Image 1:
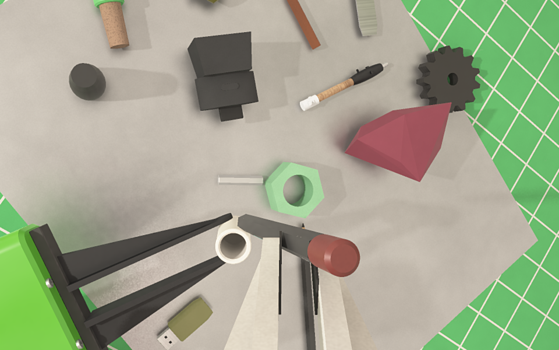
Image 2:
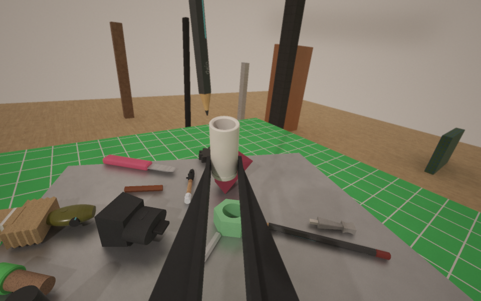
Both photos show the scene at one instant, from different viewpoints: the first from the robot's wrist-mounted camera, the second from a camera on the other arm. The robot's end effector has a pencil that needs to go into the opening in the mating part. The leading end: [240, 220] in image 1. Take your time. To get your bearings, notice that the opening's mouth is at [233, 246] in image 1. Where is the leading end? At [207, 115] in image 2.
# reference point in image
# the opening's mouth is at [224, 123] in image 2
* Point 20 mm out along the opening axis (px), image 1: [232, 257]
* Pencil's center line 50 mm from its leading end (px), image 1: [260, 227]
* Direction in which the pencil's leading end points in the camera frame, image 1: [-0.22, 0.04, 0.97]
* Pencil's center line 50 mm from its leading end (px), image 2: [197, 14]
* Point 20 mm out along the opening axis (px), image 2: [224, 88]
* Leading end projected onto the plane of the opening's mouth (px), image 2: [207, 115]
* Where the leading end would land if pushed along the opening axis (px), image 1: [240, 220]
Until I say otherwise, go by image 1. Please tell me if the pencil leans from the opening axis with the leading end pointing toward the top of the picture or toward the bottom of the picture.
Down
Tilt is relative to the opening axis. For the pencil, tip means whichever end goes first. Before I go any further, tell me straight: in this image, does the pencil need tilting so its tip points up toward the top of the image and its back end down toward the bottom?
Yes
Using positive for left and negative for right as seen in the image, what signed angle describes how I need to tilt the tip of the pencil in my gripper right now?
-8.2°
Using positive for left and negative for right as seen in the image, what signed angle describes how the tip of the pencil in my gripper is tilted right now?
8.2°
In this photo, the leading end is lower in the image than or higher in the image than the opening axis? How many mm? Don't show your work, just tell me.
Higher, 12.3 mm
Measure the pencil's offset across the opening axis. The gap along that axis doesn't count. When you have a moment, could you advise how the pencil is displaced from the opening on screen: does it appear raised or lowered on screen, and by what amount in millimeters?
Raised, 12.3 mm
